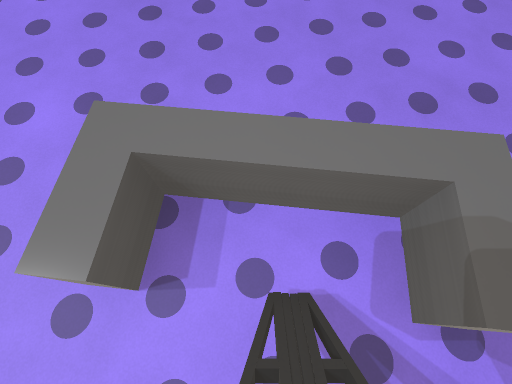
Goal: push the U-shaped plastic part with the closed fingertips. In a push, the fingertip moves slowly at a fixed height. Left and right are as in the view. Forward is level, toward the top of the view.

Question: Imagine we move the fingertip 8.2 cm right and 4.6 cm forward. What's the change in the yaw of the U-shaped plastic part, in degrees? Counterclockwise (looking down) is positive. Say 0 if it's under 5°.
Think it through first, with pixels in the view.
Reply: The push goes from (288, 298) to (498, 169).
In the view, it goes mostly right.
The center of mass is at (283, 191). Projected to the push's height, it's at (282, 195).
The push's line passes below the center of mass.
Pushing right, below the center of mass, turns it counterclockwise.
Answer: 29
